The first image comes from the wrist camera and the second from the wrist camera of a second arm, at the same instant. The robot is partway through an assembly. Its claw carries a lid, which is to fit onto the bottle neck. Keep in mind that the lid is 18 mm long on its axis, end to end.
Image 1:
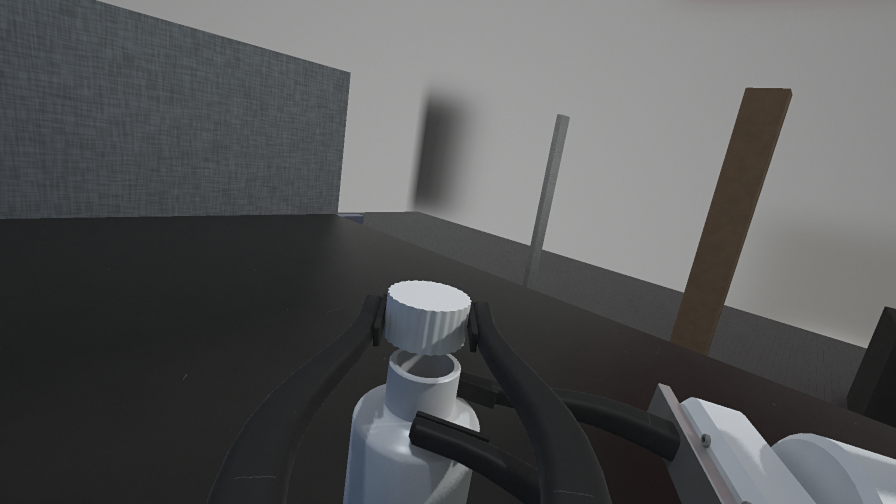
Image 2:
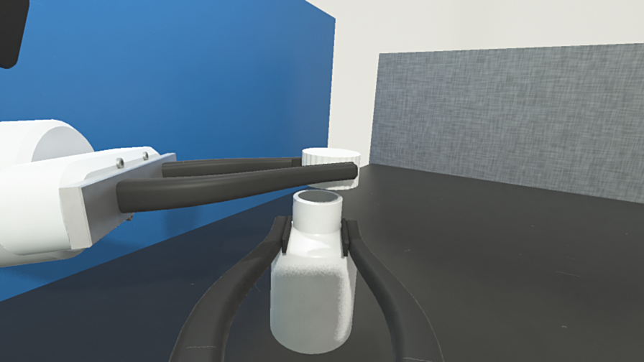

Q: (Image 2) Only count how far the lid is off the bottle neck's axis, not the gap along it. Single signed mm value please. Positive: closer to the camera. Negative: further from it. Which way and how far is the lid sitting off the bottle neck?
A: -3.6
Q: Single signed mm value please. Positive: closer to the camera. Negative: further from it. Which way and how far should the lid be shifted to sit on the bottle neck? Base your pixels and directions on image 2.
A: 3.6
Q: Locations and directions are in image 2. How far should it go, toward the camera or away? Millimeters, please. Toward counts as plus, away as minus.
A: +3.6 mm
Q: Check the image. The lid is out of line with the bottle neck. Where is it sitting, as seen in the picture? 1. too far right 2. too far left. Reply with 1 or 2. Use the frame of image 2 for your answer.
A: 1
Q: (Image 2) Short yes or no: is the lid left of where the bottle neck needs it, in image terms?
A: No
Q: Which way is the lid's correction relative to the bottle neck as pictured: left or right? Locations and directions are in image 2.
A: Left
